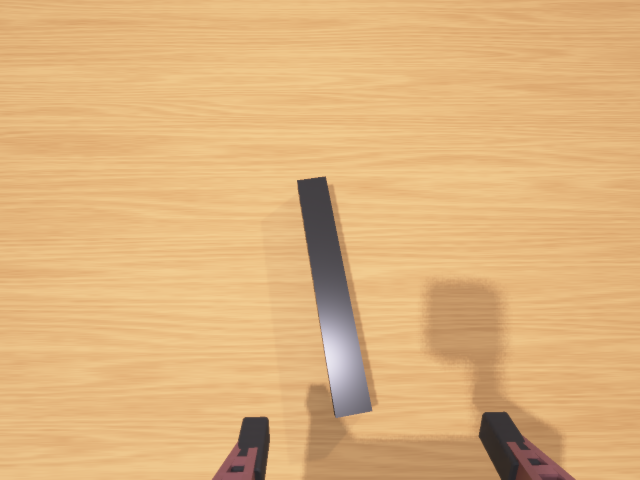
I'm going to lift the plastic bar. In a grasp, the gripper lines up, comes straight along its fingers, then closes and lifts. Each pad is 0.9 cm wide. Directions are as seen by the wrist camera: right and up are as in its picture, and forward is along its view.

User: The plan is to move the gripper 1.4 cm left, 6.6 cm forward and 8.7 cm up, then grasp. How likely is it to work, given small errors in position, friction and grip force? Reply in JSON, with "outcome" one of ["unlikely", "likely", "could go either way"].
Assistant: {"outcome": "unlikely"}
